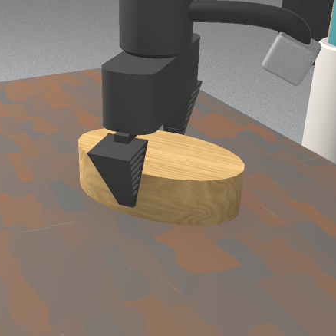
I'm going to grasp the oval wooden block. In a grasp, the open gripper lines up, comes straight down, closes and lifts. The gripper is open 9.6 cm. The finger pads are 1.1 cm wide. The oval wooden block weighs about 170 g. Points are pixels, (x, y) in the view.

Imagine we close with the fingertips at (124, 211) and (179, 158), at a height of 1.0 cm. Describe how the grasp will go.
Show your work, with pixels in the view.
Way in: clear.
The fingers overlap it by 2.7 cm from their tips.
Width at the pads: 7.4 cm
Once gripped, the pads press on it head-on.
Weight: about 170 g
Center of mass: (157, 172), 0.3 cm horizontally from the middle of where it's gripped
The pads can hold that.
Answer: It's held firmly, and lifts cleanly.
